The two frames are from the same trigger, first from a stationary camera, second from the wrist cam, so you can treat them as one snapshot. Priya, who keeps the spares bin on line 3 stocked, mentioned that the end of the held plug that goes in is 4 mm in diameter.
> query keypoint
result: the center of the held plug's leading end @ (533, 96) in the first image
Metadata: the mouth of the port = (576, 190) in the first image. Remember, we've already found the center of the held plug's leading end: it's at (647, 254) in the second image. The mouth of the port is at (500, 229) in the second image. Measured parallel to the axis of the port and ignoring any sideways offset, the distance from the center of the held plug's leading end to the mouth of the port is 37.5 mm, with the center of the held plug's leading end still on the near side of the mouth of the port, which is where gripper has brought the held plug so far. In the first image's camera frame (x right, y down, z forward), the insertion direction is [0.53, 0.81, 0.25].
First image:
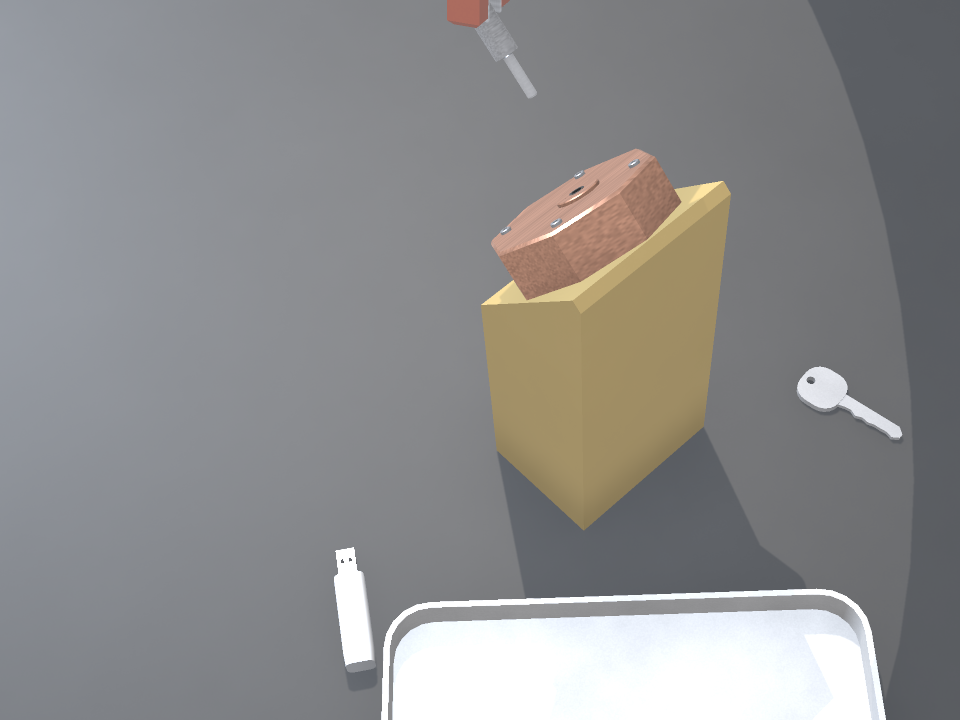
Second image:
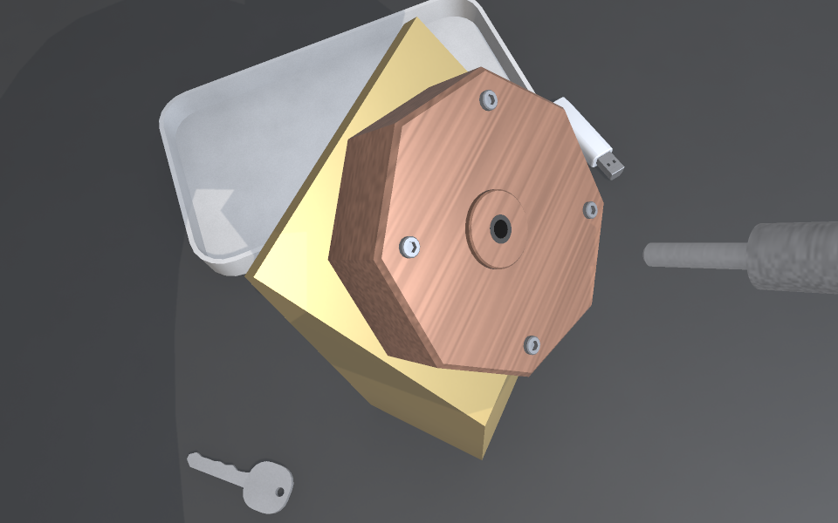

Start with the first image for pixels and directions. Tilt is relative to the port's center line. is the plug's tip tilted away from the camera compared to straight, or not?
no

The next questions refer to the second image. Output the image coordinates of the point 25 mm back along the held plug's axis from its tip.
(816, 257)

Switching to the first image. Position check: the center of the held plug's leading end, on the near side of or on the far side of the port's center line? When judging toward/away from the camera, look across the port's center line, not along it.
far side

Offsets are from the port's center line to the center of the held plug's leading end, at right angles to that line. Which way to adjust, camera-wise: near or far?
Near.

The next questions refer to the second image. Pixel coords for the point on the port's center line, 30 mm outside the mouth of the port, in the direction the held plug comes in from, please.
(615, 222)

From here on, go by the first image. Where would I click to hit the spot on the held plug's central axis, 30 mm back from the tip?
(489, 26)

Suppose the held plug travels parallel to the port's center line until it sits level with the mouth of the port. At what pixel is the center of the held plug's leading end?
(585, 182)

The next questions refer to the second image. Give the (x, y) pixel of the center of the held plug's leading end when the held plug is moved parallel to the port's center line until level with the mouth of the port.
(495, 255)

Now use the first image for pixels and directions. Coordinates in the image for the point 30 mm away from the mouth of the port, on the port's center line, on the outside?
(534, 121)

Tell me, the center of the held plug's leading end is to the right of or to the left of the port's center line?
right

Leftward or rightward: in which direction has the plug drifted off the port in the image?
Rightward
